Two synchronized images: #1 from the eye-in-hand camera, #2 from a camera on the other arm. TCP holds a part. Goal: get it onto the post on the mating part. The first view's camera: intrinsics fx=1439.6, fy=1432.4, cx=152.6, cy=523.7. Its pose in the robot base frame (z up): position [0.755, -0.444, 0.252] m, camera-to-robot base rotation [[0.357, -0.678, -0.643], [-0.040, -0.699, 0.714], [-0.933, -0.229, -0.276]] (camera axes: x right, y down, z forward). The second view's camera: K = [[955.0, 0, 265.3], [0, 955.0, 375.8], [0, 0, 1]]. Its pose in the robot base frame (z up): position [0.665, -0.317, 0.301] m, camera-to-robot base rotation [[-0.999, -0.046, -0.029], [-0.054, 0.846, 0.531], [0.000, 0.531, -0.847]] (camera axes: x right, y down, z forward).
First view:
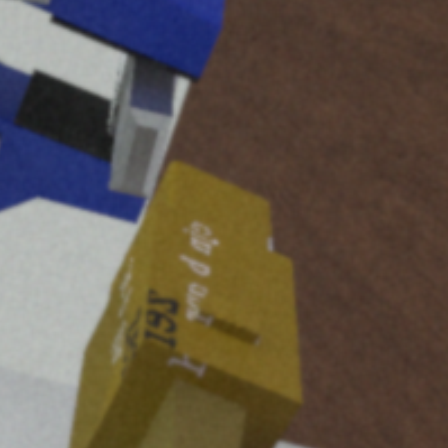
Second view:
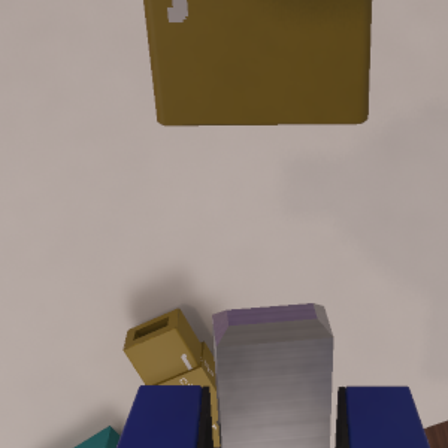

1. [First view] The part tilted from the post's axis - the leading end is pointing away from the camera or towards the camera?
Away
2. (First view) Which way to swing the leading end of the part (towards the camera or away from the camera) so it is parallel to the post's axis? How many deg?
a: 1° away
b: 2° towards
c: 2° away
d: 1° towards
b
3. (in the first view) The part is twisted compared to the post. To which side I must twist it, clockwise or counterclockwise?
Counterclockwise
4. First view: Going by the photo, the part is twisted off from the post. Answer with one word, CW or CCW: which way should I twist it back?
CCW
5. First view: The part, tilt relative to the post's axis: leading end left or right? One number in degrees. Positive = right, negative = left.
1
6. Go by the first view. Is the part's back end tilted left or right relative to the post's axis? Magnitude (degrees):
1° left
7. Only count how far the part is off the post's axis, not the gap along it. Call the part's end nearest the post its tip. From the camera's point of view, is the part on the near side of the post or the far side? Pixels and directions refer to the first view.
The far side.
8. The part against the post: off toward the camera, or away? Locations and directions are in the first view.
away
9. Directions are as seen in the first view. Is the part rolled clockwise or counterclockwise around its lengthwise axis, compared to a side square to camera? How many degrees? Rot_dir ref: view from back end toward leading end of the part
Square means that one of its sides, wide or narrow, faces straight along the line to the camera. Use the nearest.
22° clockwise
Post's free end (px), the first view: (139, 158)
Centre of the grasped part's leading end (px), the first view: (188, 246)
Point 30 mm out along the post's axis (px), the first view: (130, 264)
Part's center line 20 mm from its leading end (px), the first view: (184, 324)
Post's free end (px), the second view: (271, 314)
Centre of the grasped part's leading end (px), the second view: (265, 97)
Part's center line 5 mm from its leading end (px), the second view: (263, 46)
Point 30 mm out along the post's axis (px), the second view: (267, 27)
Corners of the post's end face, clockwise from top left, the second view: (226, 309), (313, 303), (317, 318), (228, 325)
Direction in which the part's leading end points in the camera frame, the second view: [0.04, 0.77, 0.63]
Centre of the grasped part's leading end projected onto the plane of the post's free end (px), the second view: (268, 278)
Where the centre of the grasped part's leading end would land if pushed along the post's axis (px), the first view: (190, 174)
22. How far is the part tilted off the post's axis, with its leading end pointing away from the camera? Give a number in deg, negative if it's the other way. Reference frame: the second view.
1
